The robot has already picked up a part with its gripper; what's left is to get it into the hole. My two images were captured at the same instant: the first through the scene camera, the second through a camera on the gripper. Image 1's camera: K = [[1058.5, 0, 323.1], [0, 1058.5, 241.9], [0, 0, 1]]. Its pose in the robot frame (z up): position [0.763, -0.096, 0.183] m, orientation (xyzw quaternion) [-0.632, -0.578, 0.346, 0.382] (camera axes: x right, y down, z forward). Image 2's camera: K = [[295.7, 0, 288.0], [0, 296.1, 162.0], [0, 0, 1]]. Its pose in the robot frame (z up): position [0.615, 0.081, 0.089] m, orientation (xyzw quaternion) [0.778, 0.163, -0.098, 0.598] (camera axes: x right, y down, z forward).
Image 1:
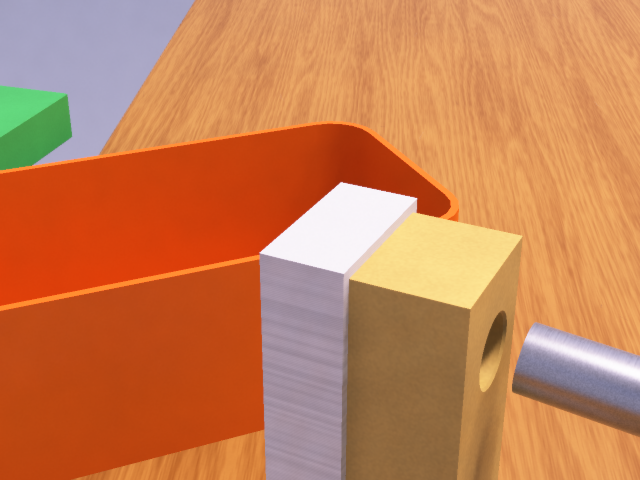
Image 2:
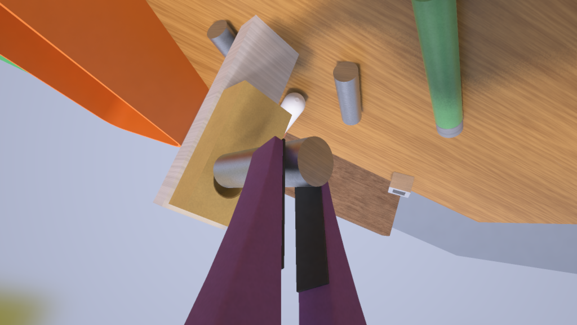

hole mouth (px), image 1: (493, 351)
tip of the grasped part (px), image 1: (524, 357)
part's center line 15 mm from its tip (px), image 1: (601, 383)
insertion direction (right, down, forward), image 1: [-0.90, -0.21, 0.39]
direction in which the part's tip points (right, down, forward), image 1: [-0.89, -0.29, 0.36]
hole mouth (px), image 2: (230, 180)
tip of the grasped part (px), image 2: (229, 170)
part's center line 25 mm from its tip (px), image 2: (263, 166)
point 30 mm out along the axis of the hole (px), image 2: (268, 184)
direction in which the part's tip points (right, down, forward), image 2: [-0.64, 0.07, 0.77]
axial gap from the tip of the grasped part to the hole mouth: 5.0 mm
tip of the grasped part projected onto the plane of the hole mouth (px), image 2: (224, 170)
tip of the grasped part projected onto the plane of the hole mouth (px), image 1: (500, 350)
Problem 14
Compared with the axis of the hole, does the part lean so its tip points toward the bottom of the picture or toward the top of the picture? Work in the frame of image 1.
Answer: up
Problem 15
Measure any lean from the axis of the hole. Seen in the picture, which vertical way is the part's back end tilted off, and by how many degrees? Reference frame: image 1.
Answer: Down, 4°
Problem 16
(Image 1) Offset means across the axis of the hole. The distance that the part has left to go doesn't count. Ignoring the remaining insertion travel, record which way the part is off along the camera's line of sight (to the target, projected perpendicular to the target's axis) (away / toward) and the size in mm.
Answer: Away, 5.3 mm
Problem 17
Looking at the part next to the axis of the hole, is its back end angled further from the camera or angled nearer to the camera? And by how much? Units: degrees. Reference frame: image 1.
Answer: 2° further
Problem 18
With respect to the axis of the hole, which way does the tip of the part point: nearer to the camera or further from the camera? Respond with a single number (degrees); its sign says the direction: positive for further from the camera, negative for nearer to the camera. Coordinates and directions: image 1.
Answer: -2
